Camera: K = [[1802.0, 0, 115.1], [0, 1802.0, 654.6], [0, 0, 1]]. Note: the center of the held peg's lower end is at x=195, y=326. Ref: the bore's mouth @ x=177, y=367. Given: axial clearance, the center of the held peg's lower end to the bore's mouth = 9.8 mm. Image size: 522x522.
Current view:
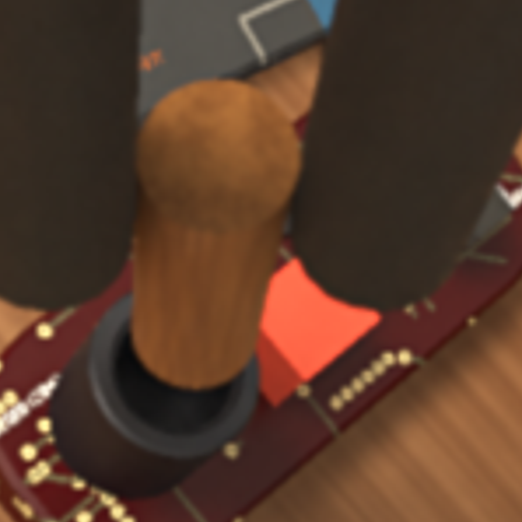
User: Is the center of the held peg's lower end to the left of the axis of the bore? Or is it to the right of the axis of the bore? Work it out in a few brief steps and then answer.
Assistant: Tip at x=195, y=326, bore at x=177, y=367
Gap along the axis ≈ 9.8 mm
Pushed straight in, it lands at x=162, y=363
Its miss has a component of 15.7 px left
Scale that way ≈ 10.88 px/mm
Offset = 15.7 / 10.88 = 1.4 mm
So: left
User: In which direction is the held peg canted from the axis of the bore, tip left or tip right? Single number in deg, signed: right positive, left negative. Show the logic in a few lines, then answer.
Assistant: Tip at x=195, y=326
30 mm back along its center line: x=215, y=176
If it were straight, that would be at x=331, y=179
The difference has a component of 111.1 px left
At about 14.17 px/mm, that's 111.1 / 14.17 = 7.8 mm
Its top leans asin(7.8 / 30) = 15° that way, so its tip points right
So: 15
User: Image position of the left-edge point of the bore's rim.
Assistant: x=118, y=362
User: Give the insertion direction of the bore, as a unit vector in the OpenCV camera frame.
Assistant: [-0.26, 0.16, 0.95]
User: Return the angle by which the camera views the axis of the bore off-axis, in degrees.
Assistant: 25°
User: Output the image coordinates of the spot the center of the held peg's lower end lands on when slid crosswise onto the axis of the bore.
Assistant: x=212, y=331
